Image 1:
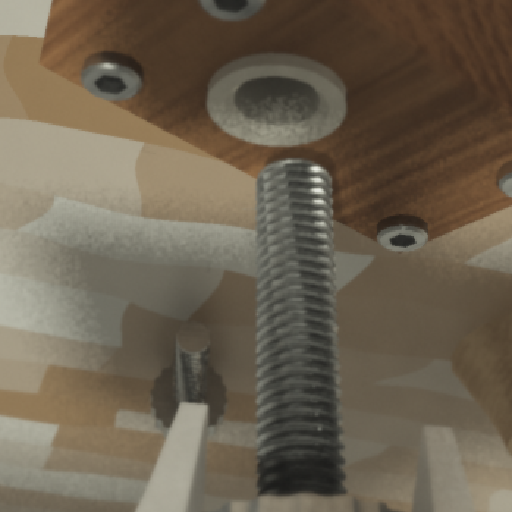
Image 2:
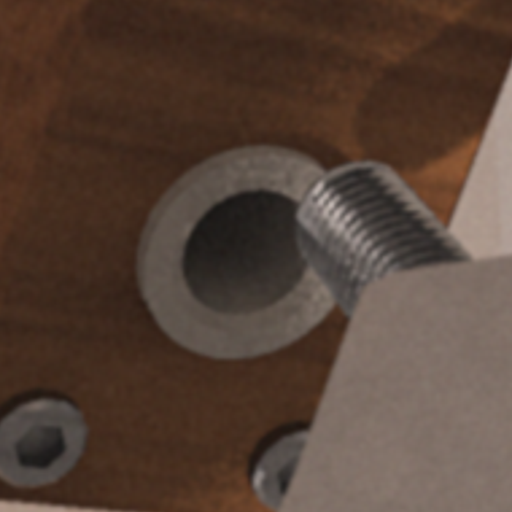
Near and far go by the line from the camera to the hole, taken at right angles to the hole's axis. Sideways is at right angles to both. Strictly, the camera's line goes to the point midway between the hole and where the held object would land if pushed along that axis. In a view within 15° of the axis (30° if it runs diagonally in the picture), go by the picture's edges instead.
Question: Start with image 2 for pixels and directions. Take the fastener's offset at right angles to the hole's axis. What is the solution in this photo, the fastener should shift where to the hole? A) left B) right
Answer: A
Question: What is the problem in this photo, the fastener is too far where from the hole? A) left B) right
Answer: B
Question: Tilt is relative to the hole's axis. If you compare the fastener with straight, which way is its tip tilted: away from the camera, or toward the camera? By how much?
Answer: Away from the camera, 3 degrees
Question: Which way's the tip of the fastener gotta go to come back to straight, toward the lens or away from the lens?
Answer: Toward
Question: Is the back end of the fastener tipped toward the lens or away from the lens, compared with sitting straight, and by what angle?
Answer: Toward the lens, 3°
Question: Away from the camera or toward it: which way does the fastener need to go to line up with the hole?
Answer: away
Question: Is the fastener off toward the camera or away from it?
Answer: toward
